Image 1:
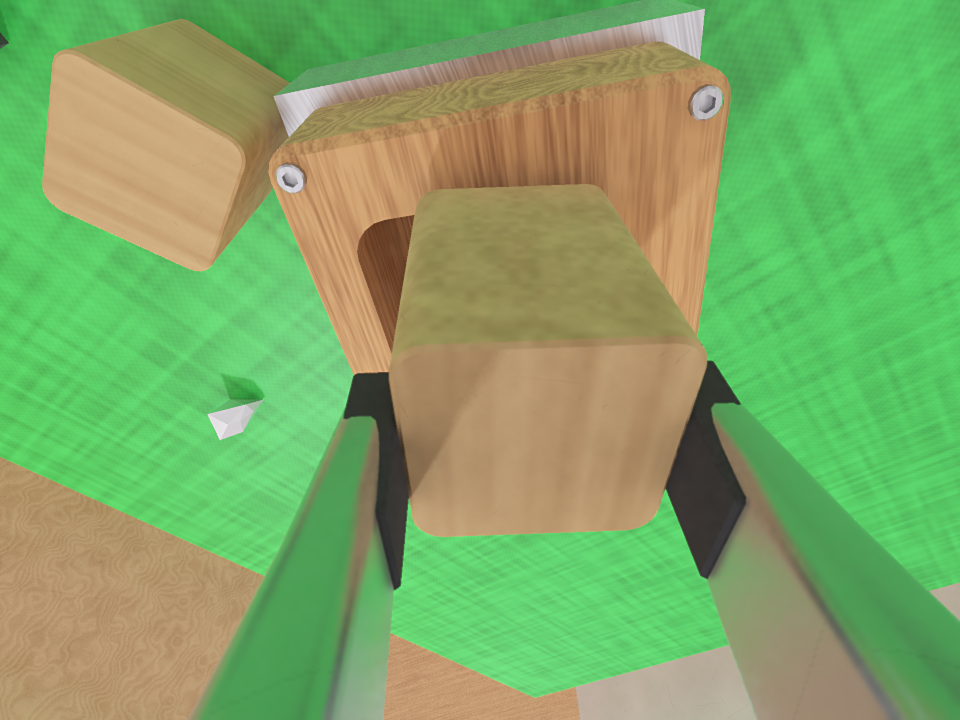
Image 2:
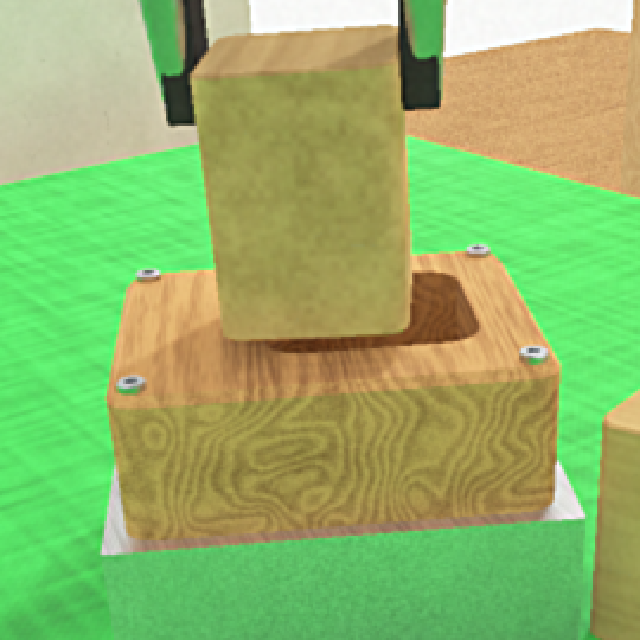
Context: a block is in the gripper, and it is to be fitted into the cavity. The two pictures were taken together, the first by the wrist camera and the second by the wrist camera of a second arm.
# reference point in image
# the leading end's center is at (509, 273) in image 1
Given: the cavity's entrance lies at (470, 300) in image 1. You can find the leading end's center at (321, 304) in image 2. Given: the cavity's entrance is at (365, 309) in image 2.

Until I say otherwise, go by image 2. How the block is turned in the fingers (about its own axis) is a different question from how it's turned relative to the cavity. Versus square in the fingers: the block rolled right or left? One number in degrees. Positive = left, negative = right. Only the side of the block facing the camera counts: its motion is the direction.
0
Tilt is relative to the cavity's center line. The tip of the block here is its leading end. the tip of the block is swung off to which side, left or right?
right
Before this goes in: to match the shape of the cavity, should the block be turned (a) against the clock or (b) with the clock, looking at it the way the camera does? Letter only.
a
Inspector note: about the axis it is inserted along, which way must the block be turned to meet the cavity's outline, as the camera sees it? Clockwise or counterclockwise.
counterclockwise
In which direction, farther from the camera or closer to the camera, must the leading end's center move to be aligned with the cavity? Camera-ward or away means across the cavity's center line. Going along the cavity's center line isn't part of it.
farther
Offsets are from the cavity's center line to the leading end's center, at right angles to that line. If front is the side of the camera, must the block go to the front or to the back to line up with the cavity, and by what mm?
To the back, 9.0 mm.
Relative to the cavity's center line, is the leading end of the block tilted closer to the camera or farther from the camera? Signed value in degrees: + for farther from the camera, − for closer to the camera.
1
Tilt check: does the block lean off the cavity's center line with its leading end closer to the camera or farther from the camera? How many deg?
1° farther
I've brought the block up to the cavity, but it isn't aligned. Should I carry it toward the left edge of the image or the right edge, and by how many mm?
The right edge, 9.4 mm
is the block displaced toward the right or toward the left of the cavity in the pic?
toward the left
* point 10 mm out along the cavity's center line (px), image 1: (470, 325)
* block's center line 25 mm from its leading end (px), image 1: (521, 342)
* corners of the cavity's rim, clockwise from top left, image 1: (346, 226), (562, 189), (572, 361), (402, 383)
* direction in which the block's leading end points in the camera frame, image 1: [-0.02, -0.62, 0.78]
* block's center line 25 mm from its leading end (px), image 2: (311, 186)
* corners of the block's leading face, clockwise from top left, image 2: (246, 277), (410, 269), (405, 334), (223, 342)
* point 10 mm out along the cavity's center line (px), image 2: (363, 265)
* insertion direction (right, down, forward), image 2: [0.06, 0.86, 0.52]
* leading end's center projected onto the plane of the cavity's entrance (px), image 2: (322, 326)
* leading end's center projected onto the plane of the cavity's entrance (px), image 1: (508, 262)
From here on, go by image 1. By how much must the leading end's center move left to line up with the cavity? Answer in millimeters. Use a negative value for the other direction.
9.1
